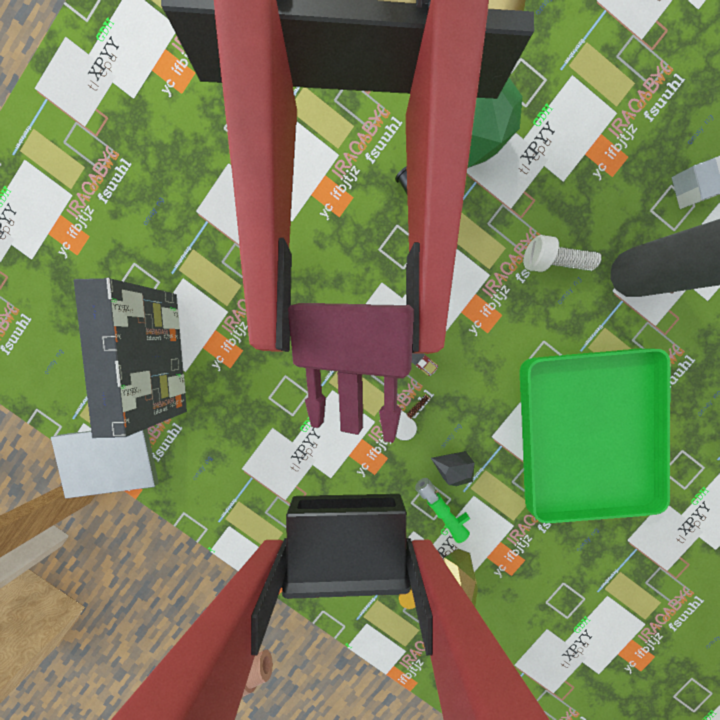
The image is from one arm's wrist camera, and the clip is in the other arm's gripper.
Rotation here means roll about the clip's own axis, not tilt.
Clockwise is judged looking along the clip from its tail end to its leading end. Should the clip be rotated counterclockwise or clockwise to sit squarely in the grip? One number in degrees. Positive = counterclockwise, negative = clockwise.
22.3
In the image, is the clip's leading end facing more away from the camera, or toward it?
Away
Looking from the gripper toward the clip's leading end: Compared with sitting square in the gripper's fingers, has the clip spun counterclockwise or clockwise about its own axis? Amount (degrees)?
Clockwise, 22.3°
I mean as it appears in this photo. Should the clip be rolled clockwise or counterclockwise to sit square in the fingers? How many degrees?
Counterclockwise, 22.3°
